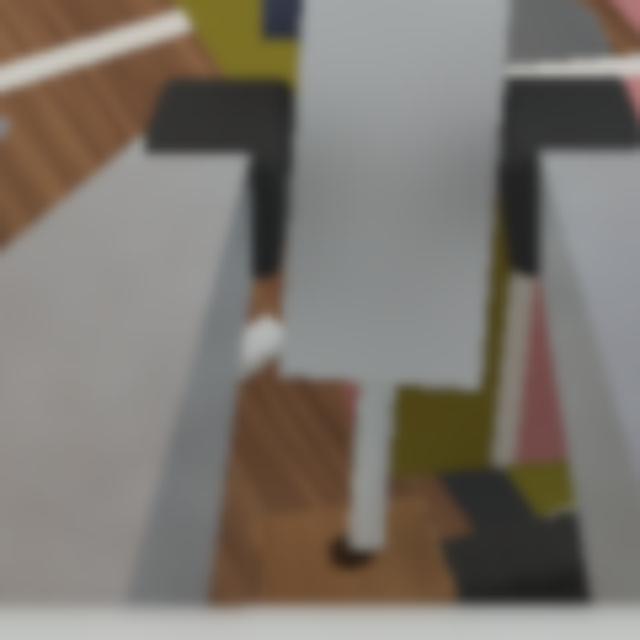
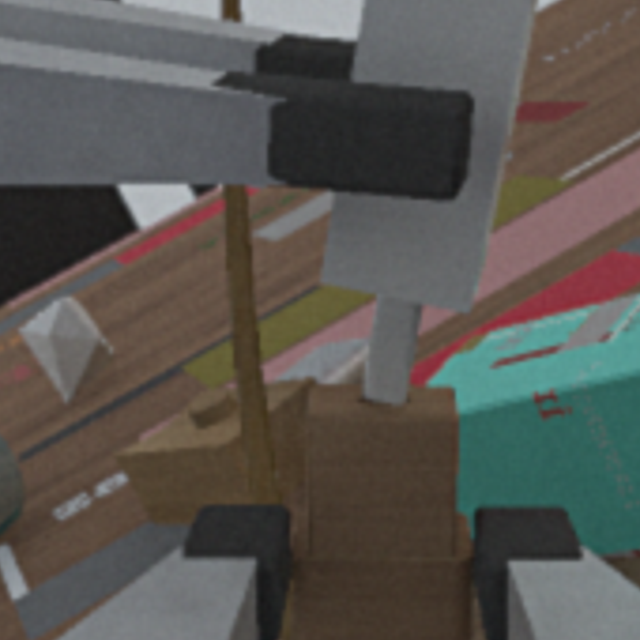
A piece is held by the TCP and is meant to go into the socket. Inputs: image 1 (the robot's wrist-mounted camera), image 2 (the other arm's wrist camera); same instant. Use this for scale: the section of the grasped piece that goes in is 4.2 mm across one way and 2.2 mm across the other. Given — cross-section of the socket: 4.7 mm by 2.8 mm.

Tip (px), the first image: (365, 540)
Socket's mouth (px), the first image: (350, 550)
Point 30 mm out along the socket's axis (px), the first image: (304, 109)
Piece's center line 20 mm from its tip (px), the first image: (387, 235)
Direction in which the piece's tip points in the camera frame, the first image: [-0.07, 0.99, 0.11]
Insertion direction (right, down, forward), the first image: [0.09, 0.95, 0.29]
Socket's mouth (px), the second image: (382, 399)
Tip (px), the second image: (383, 397)
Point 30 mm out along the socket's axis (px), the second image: (383, 57)
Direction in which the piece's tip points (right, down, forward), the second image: [-0.16, 0.86, 0.49]
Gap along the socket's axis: 1 mm
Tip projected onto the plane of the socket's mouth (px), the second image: (383, 402)
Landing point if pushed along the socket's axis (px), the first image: (366, 548)

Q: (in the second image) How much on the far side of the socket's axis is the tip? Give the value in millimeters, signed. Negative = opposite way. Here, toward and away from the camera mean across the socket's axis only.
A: -1

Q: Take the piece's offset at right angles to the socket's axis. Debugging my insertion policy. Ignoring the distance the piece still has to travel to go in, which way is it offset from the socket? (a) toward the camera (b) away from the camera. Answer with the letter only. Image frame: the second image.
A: a

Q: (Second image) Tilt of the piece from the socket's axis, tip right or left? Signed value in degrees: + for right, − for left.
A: -9.1

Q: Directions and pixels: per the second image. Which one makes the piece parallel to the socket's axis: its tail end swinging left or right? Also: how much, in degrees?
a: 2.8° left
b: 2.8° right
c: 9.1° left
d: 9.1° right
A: c

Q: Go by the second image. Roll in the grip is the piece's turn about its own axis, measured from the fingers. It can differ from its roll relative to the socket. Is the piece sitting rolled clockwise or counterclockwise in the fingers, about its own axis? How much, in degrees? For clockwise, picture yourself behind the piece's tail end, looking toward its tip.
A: 0.4° counterclockwise

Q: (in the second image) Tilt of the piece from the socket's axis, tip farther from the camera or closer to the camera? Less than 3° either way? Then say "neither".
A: Farther

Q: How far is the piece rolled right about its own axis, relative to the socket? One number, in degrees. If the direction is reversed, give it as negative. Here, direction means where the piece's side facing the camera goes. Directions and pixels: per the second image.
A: -8.3

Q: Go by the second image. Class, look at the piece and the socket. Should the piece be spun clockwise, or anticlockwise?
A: anticlockwise
